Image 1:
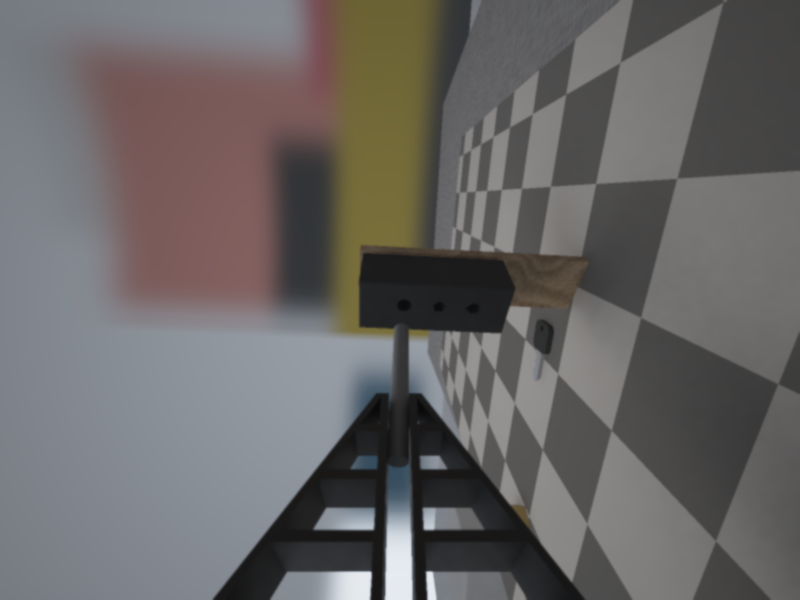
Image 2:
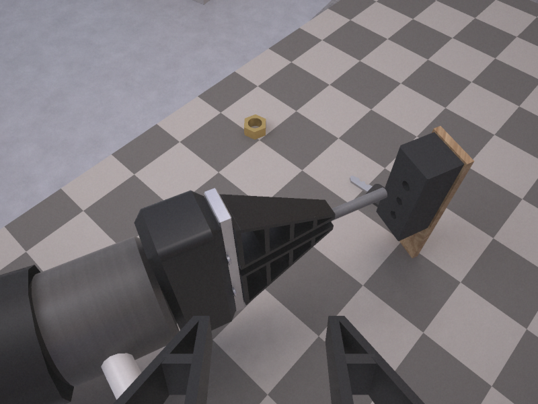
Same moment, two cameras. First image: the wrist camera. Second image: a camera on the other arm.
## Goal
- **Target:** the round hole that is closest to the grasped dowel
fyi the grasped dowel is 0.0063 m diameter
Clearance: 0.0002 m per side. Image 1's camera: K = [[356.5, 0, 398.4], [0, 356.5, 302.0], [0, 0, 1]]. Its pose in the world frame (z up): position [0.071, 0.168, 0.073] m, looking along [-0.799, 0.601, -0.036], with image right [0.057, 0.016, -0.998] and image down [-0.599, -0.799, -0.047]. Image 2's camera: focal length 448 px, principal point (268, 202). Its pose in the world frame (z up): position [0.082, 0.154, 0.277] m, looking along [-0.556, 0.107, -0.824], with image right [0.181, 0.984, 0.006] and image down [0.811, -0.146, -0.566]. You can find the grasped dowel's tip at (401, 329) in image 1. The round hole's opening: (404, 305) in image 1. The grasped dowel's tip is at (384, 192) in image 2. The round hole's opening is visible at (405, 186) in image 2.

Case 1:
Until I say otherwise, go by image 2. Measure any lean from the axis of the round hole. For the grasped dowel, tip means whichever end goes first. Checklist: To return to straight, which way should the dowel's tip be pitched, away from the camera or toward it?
The tip should be pitched 2° toward the camera.
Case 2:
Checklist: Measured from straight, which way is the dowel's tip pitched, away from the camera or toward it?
The tip is pitched 2° away from the camera.
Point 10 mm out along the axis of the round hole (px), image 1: (404, 319)
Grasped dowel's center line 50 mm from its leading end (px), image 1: (398, 437)
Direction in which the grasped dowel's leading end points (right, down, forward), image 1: [0.02, -0.60, 0.80]
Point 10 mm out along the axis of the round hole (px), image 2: (391, 192)
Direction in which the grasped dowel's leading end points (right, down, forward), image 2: [0.89, -0.35, 0.28]
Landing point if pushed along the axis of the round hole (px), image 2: (405, 183)
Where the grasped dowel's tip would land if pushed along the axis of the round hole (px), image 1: (401, 307)
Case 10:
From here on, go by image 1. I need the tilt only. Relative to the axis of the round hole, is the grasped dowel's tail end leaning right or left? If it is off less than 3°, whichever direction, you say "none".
none
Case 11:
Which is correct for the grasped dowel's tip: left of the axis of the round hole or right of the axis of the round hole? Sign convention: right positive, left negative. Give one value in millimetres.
-1.2
